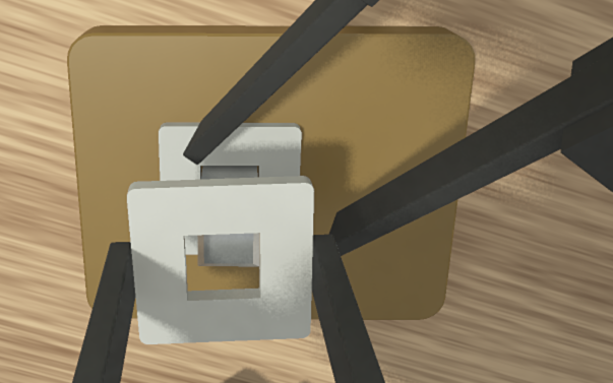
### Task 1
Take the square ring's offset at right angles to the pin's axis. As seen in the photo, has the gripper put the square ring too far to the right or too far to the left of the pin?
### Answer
It has put it too far to the left.
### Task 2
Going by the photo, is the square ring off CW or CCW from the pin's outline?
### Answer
It's off 2° CCW.
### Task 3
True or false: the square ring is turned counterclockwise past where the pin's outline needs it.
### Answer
True
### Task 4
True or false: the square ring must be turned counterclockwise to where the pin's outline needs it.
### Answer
False
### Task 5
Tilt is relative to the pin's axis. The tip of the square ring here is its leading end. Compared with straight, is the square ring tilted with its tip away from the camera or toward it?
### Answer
It's tilted with its tip toward the camera.
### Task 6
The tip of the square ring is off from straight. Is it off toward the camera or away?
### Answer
toward
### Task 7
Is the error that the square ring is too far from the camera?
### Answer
No
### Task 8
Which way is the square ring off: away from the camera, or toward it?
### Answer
toward
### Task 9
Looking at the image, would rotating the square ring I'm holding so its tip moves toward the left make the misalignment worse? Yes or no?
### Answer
Yes
